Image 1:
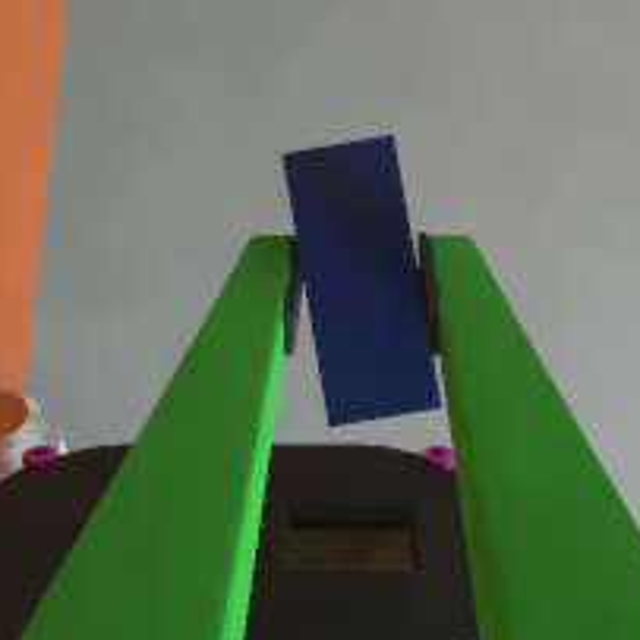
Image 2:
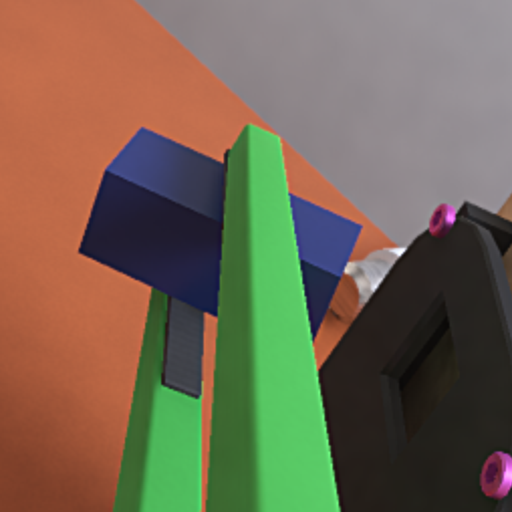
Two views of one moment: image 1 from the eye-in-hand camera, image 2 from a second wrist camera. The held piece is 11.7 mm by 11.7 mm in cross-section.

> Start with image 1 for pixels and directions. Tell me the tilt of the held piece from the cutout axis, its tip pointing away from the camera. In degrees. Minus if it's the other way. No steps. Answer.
-18

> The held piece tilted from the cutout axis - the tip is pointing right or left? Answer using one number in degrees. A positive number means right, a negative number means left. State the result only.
+10

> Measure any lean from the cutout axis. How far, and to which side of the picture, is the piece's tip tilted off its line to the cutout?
10° to the right

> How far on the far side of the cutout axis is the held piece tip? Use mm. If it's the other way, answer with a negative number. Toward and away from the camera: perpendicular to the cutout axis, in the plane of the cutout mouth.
+3.1

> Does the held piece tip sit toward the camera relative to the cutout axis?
no

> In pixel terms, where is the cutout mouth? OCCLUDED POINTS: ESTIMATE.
(348, 533)

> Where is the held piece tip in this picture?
(385, 410)

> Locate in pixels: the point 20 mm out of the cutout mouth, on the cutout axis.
(347, 359)

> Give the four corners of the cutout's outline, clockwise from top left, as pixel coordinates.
(289, 502), (408, 502), (412, 566), (282, 566)

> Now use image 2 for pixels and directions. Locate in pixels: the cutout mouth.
(417, 374)

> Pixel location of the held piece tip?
(335, 291)

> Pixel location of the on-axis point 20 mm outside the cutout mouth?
(263, 310)

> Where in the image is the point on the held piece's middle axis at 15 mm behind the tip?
(215, 236)

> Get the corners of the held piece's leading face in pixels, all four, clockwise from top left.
(363, 225), (341, 277), (306, 359), (329, 303)

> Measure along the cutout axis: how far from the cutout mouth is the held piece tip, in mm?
12.9 mm

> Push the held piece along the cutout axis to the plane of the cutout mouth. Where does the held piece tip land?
(432, 332)

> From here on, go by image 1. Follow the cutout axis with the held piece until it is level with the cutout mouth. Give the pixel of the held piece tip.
(385, 518)
